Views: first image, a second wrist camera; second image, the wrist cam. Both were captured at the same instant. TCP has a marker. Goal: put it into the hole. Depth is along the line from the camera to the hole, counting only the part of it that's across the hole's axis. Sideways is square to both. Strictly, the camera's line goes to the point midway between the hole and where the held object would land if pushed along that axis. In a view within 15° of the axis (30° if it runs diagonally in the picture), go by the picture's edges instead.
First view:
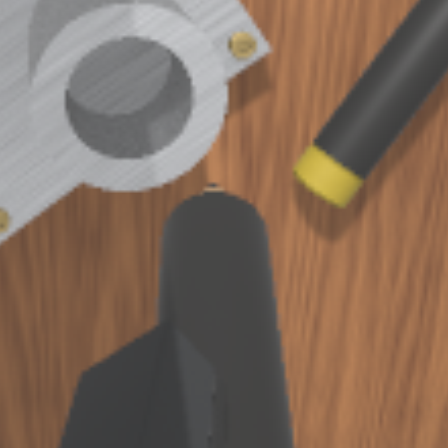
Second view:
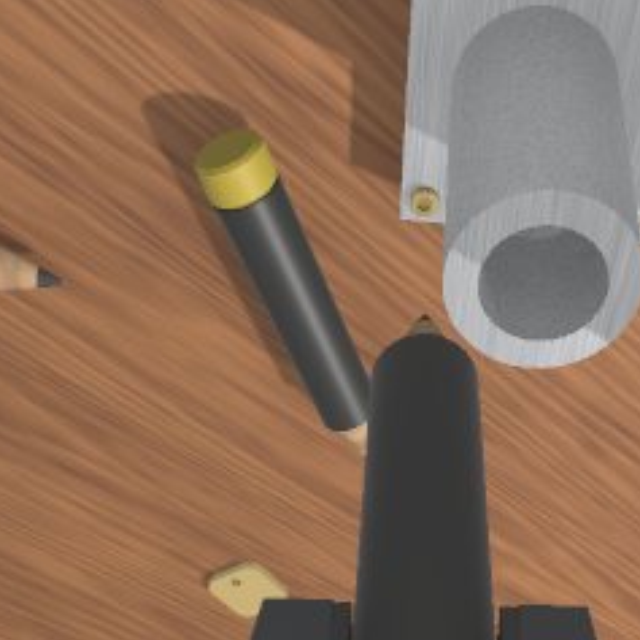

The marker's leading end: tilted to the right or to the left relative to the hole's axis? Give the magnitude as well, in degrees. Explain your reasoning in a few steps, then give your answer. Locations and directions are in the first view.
Leading end at x=213, y=187
50 mm back along its center line: x=217, y=330
If it were straight, that would be at x=273, y=304
The difference has a component of 61.4 px to the left
At about 7.22 px/mm, that's 61.4 / 7.22 = 8.5 mm
Its back end leans asin(8.5 / 50) = 10° that way, so its leading end points to the right
Final answer: right, 10°

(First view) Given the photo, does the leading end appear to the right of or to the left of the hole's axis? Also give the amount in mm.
right, 6.8 mm

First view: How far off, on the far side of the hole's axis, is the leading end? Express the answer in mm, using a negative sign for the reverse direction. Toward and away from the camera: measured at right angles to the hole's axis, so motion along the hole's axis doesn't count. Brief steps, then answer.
The first view: leading end at x=213, y=187, hole at x=129, y=99
The second view: leading end at x=424, y=319, hole at x=543, y=286
Let g be the gap along the axis, d the offset away from the first view's camera, and s the offset to the right in the first view
s ≈ 6.8 mm
In the first view it looks 20.4 mm out along the axis: 0.26 g + 0.96 d - 0.07 s = 20.4
In the second view it looks 3.7 mm out along the axis: 0.57 g - 0.32 d + 0.75 s = 3.7
Solving: g = 8.5 mm, d = 19.5 mm
Final answer: 19.5

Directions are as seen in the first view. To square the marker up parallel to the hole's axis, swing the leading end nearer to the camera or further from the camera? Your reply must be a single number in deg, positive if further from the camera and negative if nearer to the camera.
1

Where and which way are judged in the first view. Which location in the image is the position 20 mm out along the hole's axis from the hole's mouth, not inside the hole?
x=141, y=128

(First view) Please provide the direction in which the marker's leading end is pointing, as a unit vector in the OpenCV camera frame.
[-0.04, -0.64, 0.77]

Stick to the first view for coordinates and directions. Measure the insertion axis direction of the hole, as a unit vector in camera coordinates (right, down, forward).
[-0.19, -0.57, 0.80]

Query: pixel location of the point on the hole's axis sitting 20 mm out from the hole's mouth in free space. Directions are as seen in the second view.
x=546, y=360

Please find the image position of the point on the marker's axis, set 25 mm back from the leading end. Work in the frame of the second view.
x=424, y=396

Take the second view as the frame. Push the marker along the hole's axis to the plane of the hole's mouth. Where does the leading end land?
x=426, y=290

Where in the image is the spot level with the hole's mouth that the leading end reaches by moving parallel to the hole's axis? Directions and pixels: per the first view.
x=206, y=173

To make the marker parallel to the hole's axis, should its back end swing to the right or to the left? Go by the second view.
left

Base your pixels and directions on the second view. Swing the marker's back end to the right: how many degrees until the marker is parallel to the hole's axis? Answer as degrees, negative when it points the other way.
-2
